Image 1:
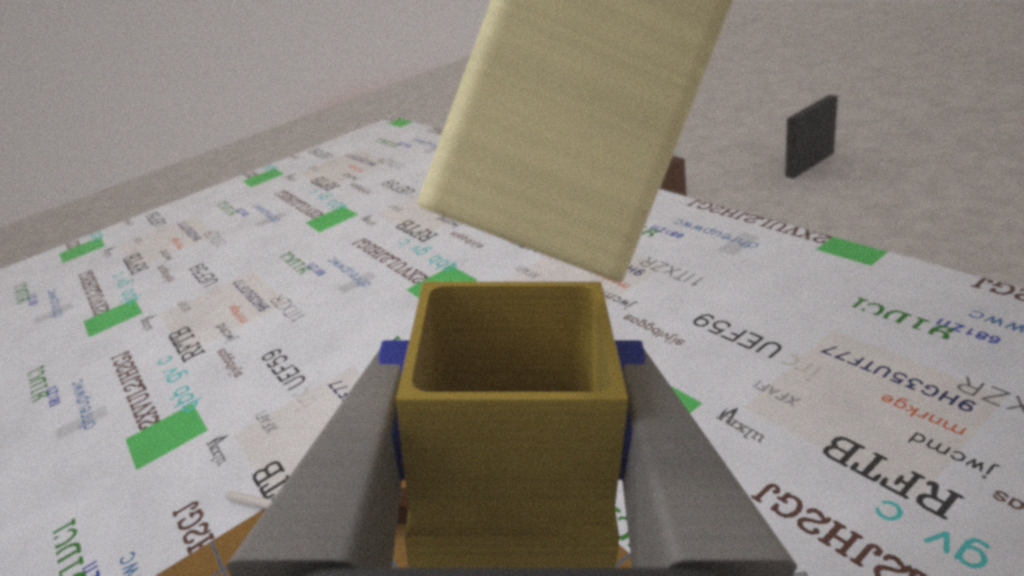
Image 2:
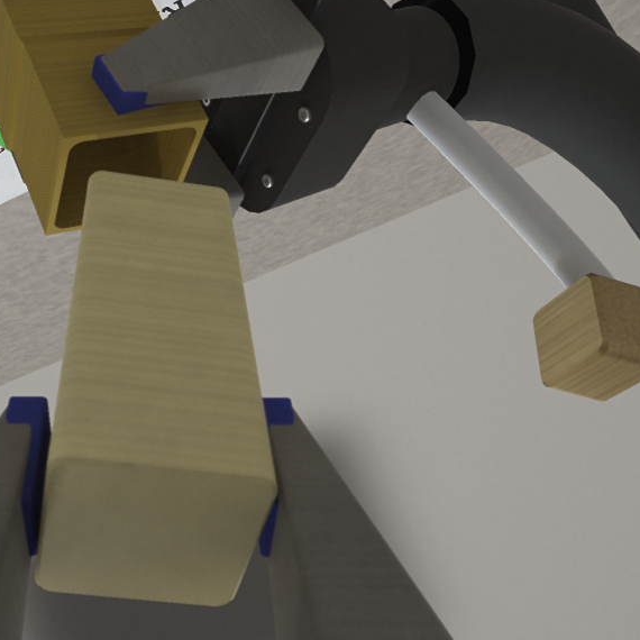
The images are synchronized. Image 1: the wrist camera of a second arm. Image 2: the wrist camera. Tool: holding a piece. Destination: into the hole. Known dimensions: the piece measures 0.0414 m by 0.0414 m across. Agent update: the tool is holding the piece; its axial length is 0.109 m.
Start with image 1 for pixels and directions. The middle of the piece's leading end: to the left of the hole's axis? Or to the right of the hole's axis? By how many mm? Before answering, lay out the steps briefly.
Leading end at (512,242), hole at (511,332)
Gap along the axis ≈ 23.3 mm
Pushed straight in, it lands at (512,332)
Its miss has a component of 0.7 px right
Scale that way ≈ 4.34 px/mm
Offset = 0.7 / 4.34 = 0.2 mm
Answer: 0.2 mm right

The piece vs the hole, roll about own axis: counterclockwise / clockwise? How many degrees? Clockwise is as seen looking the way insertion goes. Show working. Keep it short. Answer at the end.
Across its leading end, its midline runs from (423,209) to (598,275)
Matched to the hole, that would run from (423,209) to (598,275)
So it's rolled about 0°
Answer: 0°

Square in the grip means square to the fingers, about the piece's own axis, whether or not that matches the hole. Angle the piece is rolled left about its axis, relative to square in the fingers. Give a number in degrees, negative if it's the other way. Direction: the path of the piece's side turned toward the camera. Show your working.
Across its leading end, its midline runs from (423,209) to (598,275)
Square in the fingers, that would run from (424,209) to (594,274)
So it's rolled about 9° left
Answer: 9

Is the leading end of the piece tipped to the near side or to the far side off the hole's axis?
near side

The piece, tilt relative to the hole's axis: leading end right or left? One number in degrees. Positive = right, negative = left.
-21

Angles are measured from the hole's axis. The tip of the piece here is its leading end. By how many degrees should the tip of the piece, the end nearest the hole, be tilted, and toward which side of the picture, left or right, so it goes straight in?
21° to the right

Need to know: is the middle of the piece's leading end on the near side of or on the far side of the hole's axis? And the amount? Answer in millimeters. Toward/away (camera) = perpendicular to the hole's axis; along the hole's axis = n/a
0.0 mm
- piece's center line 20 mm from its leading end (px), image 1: (546,153)
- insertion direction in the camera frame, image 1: [0.00, 0.86, 0.52]
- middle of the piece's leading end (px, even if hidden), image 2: (150,238)
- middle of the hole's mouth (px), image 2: (123,180)
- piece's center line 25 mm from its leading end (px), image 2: (149,285)
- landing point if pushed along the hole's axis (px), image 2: (123,179)
